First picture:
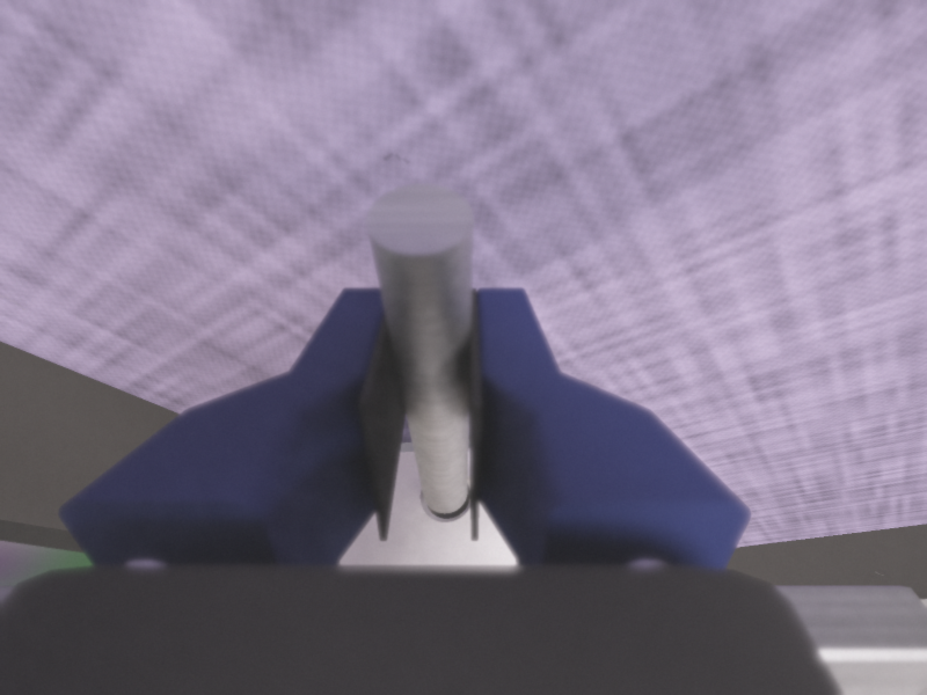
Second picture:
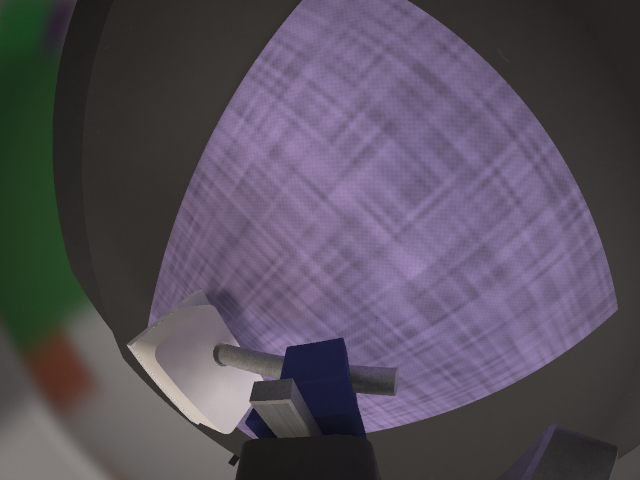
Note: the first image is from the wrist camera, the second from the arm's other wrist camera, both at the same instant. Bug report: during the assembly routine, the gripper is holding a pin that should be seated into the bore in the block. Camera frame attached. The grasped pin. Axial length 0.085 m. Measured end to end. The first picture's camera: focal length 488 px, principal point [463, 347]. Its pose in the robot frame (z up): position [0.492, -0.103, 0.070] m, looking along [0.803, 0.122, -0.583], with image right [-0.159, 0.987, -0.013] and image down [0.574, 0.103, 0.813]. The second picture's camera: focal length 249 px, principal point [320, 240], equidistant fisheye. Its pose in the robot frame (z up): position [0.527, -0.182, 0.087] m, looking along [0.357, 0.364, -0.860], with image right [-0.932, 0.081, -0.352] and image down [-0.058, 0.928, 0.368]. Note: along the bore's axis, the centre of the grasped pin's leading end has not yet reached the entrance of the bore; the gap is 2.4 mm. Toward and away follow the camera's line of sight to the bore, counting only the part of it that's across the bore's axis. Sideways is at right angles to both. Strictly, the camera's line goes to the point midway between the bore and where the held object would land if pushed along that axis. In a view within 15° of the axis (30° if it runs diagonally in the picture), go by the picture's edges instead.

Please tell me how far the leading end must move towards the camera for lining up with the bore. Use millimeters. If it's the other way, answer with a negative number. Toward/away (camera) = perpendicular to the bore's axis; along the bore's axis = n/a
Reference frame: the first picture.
0
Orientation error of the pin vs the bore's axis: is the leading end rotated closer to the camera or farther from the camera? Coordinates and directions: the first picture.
farther
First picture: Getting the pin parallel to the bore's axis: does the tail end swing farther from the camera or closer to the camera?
farther
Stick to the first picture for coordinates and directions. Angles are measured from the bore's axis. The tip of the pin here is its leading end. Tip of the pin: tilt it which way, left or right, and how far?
8° to the right
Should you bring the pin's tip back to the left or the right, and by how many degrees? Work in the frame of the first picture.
The right, 8°
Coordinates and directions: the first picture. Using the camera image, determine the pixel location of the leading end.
[445, 490]
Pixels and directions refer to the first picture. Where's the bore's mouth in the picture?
[447, 494]
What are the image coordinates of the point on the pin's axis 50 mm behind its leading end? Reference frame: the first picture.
[435, 388]
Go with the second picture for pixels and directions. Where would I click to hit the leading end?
[226, 354]
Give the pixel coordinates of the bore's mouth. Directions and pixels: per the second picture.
[223, 353]
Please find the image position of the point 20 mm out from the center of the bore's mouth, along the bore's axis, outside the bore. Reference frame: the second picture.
[248, 356]
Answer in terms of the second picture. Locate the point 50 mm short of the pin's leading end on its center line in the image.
[311, 373]
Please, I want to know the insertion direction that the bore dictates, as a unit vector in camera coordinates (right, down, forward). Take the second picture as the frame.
[-0.86, 0.24, 0.45]
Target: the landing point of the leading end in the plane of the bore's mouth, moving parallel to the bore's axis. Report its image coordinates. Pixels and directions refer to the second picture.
[223, 353]
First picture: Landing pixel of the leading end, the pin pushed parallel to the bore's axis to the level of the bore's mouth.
[447, 494]
